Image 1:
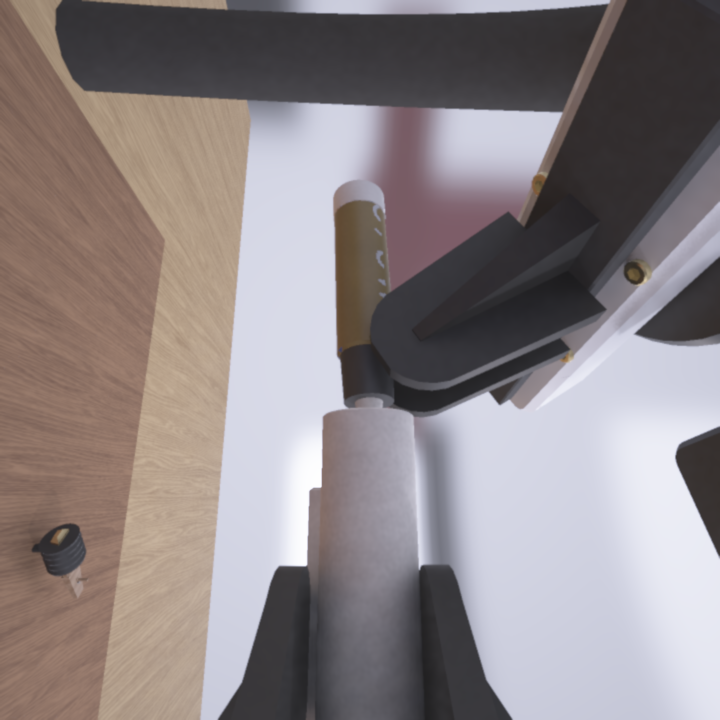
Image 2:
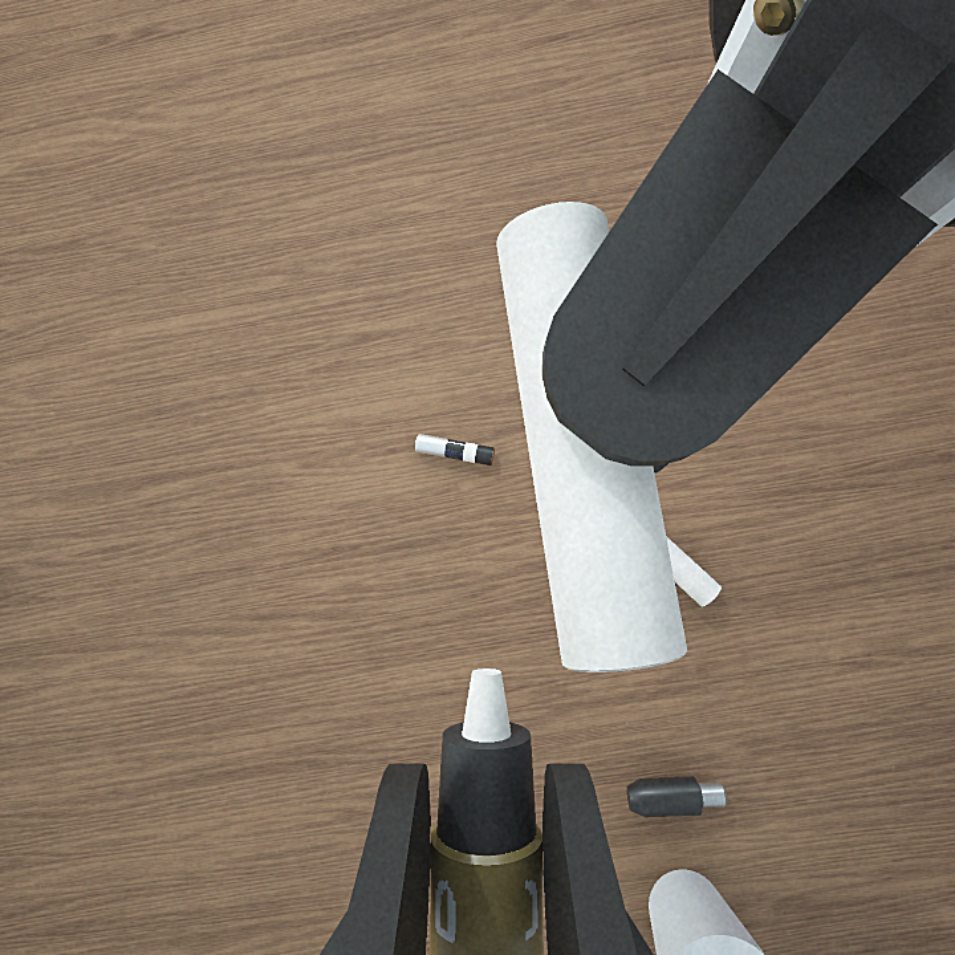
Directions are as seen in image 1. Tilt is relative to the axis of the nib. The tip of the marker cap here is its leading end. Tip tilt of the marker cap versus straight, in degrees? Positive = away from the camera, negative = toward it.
-8°
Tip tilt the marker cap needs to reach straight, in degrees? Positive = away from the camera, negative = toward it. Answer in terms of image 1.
+8°
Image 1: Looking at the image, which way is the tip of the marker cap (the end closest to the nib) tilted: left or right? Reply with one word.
right
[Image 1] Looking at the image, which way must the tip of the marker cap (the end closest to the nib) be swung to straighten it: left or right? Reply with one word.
left
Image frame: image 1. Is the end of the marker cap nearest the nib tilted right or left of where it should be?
right
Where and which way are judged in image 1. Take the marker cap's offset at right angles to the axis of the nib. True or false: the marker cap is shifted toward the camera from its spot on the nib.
True
